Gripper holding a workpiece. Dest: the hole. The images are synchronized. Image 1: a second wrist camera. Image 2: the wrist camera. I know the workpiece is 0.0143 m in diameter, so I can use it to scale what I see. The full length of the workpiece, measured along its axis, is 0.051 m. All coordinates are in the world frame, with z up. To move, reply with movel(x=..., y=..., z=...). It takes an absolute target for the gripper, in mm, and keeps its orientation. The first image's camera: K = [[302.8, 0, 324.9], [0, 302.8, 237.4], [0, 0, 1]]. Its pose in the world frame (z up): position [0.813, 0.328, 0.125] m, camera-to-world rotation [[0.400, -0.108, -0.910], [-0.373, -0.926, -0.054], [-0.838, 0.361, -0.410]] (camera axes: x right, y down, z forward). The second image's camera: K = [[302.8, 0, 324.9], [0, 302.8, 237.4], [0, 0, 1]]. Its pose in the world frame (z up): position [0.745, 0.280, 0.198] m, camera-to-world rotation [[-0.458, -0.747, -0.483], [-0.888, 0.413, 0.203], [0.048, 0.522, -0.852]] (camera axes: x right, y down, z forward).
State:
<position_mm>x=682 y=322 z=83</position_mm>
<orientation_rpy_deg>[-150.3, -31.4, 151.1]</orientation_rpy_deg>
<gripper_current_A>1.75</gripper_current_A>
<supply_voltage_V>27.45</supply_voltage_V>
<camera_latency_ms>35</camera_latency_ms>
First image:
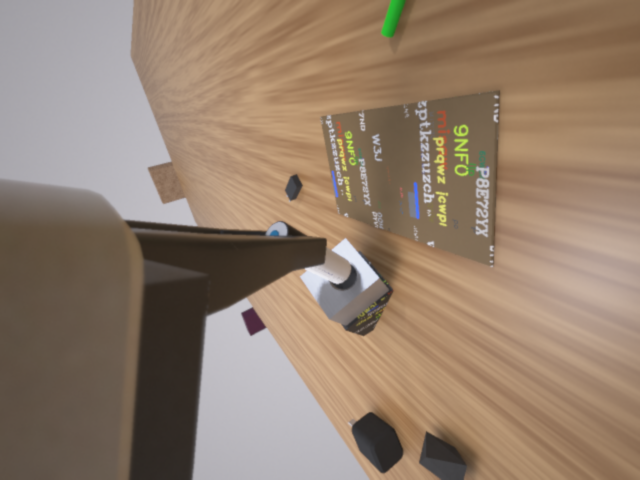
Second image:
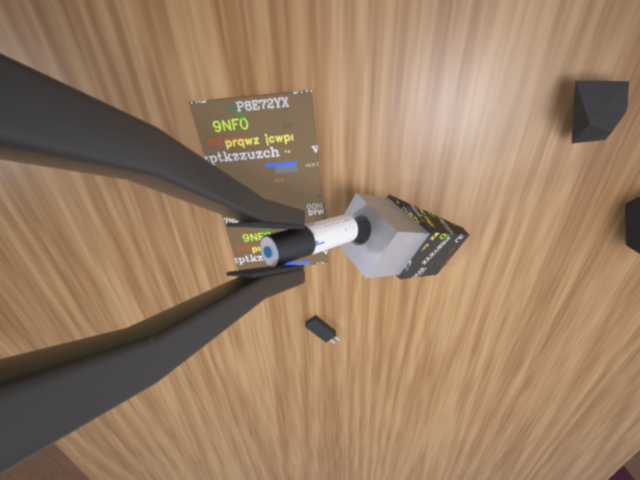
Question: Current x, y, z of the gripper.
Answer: x=682 y=322 z=83
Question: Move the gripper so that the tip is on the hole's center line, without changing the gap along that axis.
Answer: movel(x=682, y=322, z=84)
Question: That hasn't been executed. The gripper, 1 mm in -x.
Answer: movel(x=681, y=322, z=83)
